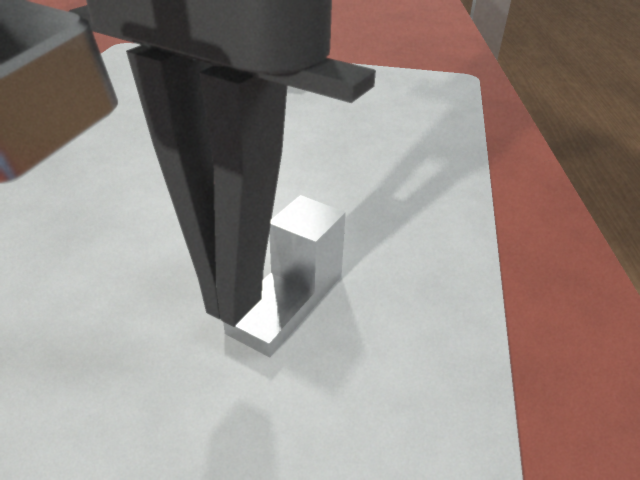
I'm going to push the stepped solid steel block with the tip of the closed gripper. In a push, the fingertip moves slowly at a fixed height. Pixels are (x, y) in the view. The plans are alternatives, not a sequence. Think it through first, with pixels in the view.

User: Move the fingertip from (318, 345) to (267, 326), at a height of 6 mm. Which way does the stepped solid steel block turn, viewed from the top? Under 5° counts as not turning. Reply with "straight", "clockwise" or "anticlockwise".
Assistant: Center of mass: (298, 265)
Looking along the push, its line passes 37 mm left of the center of mass.
Pushing on the left turns it clockwise.
Answer: clockwise

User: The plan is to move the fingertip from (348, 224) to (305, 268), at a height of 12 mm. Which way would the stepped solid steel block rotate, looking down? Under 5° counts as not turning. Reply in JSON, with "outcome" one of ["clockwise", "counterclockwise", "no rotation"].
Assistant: Center of mass: (298, 265)
The line of the push goes through the center of mass.
That leaves almost no lever to turn it.
Answer: {"outcome": "no rotation"}

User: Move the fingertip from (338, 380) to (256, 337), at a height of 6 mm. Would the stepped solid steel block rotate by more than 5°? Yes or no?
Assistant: Center of mass: (298, 265)
Looking along the push, its line passes 46 mm left of the center of mass.
Pushing on the left turns it clockwise.
Answer: Yes

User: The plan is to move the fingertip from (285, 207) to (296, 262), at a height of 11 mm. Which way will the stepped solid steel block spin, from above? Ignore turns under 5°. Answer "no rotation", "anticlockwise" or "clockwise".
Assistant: Center of mass: (298, 265)
Looking along the push, its line passes 1 mm left of the center of mass.
The fingertip meets that side 49° from head-on, so it slides along it, and the force ends up left of the center of mass.
That turns it clockwise.
Answer: clockwise
